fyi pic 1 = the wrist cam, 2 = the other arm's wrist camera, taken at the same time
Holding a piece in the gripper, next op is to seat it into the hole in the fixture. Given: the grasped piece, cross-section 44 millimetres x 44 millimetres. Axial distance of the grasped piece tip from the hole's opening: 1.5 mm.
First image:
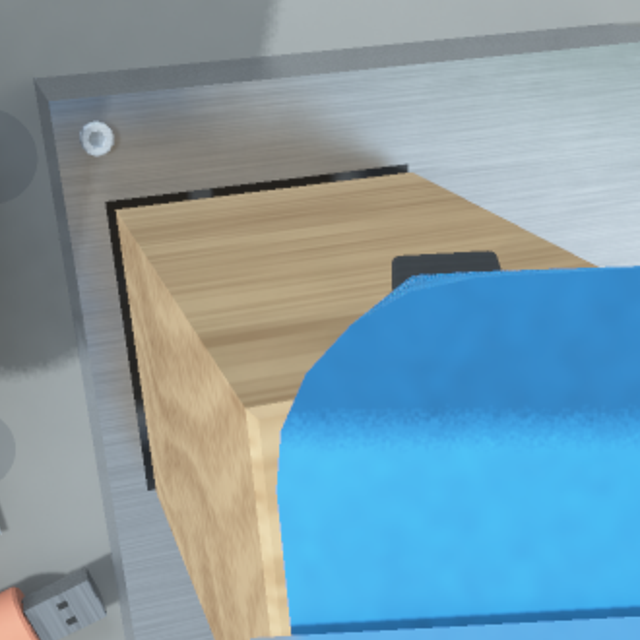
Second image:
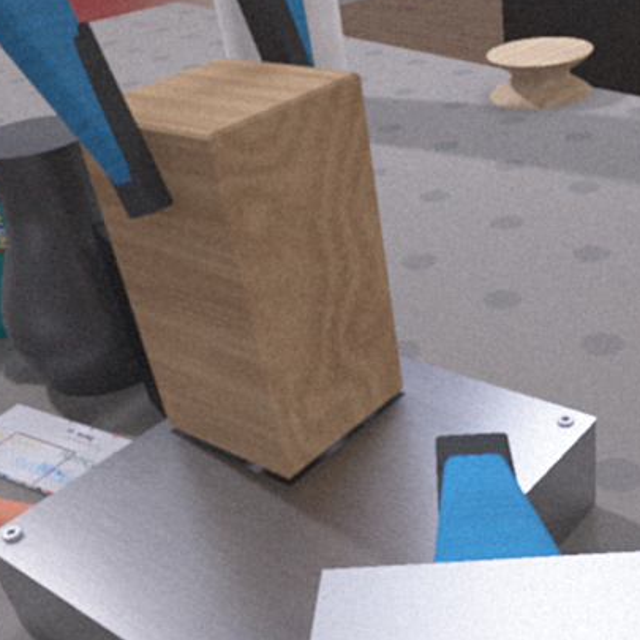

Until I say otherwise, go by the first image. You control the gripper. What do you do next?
It's lined up and straight, so slide it straight in.
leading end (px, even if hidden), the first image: (281, 333)
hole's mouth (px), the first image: (276, 329)
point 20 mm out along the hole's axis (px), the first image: (311, 370)
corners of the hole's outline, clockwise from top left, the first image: (105, 201), (407, 163), (422, 438), (147, 490)
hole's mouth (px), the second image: (288, 412)
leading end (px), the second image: (288, 408)
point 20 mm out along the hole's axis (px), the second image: (273, 348)
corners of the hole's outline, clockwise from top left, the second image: (168, 431), (287, 352), (406, 393), (290, 487)
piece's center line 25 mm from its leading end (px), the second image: (269, 327)
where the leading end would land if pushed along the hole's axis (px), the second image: (289, 413)
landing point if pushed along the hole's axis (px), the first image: (279, 330)
